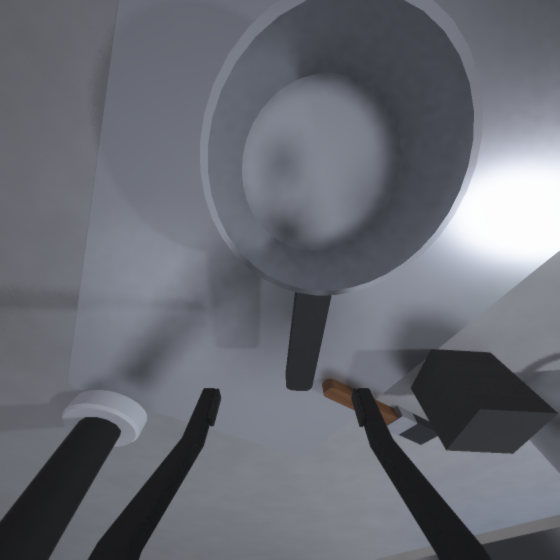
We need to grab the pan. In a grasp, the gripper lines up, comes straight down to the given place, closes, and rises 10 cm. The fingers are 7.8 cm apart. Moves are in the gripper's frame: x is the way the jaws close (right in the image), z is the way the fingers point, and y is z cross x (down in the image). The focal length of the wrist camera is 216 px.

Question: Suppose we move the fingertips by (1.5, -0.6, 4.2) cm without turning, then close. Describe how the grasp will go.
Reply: It swings in the fingers, since they grip too far from its center of mass.

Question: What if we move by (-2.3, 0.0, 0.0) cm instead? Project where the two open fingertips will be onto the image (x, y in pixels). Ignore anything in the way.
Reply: (183, 393) and (313, 393)

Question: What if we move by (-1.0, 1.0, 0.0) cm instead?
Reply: (207, 403) and (333, 403)
